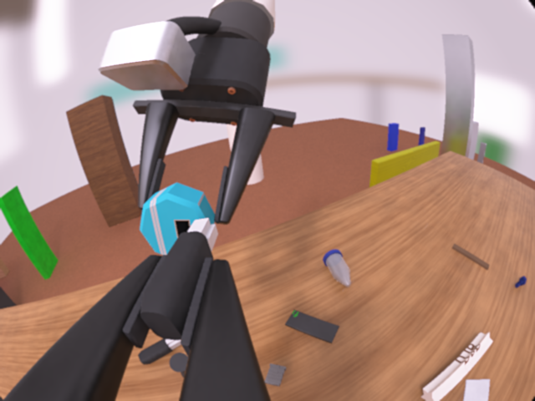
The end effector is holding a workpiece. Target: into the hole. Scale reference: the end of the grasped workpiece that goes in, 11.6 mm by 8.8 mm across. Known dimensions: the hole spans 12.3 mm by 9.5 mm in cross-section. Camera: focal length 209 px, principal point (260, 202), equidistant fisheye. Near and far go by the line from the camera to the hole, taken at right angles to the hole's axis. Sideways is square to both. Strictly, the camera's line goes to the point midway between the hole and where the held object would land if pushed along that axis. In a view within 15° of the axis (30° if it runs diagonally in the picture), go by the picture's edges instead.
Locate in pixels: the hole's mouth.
(183, 231)
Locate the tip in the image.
(205, 230)
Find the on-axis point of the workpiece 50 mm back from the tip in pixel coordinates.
(164, 320)
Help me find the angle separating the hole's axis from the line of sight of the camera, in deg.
35°
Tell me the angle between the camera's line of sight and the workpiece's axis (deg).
33°
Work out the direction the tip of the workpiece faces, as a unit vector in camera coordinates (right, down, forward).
[0.01, -0.37, 0.93]
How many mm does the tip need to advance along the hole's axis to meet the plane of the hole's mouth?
9 mm
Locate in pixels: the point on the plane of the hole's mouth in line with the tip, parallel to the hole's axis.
(208, 220)
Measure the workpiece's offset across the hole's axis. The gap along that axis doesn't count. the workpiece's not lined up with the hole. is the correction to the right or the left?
to the left
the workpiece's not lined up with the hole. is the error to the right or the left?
to the right
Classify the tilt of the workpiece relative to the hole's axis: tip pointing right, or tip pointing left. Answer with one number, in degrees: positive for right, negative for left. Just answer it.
5
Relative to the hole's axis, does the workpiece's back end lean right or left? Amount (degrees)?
left, 5°
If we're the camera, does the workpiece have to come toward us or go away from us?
away from us
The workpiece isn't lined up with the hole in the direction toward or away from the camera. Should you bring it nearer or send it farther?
Farther
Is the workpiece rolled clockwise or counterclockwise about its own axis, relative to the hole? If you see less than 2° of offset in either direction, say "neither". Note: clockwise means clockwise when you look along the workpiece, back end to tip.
counterclockwise
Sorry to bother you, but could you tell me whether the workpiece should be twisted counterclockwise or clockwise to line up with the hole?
Clockwise
